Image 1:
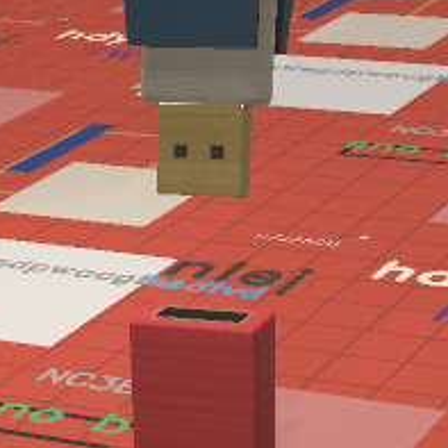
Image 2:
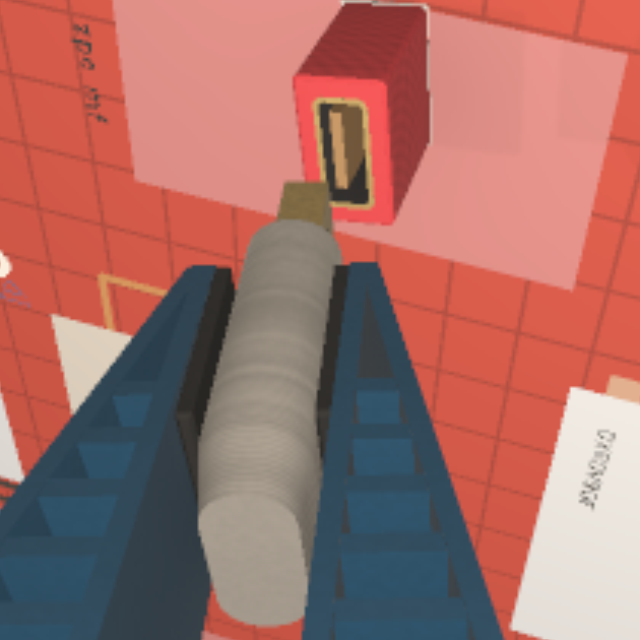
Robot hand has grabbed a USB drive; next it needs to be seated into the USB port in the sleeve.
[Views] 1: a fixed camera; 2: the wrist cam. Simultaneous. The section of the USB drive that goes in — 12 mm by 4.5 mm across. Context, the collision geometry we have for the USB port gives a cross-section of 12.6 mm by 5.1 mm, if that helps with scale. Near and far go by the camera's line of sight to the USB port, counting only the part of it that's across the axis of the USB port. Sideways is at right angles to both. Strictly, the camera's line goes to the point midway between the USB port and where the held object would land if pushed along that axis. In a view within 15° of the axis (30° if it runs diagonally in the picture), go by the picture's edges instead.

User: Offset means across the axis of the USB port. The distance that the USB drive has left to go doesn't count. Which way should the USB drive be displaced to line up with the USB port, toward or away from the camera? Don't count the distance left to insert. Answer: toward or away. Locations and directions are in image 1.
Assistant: toward

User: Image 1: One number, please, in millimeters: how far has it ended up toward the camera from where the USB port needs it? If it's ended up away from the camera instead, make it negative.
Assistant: -1.0 mm

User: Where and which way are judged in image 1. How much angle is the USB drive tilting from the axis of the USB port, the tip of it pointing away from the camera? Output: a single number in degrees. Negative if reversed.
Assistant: -11

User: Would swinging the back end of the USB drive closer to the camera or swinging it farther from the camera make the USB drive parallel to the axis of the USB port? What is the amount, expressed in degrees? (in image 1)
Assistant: 11° closer

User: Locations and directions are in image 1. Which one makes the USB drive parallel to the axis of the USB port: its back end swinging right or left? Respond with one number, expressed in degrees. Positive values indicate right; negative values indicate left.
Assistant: -3

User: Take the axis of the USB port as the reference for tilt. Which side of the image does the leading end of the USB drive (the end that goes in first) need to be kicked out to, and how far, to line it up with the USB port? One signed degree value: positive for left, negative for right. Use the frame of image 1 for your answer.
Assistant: -3°
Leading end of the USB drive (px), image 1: x=202, y=195
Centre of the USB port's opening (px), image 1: x=202, y=314
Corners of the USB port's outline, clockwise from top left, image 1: x=154, y=316, x=166, y=306, x=251, y=313, x=239, y=323
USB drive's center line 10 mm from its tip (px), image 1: x=205, y=119
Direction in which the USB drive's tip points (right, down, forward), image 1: [-0.04, 0.96, 0.27]
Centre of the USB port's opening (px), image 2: x=344, y=155
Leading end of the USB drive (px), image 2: x=312, y=231
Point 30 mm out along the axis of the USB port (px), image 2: x=260, y=308
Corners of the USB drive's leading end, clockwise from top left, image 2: x=284, y=180, x=328, y=179, x=339, y=279, x=297, y=280
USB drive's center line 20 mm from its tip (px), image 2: x=292, y=350
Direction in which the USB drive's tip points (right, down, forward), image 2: [0.00, -0.68, 0.74]
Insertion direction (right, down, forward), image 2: [0.21, -0.68, 0.71]
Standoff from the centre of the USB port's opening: 16.3 mm
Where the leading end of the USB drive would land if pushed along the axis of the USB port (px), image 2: x=353, y=155
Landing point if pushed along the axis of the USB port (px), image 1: x=205, y=313
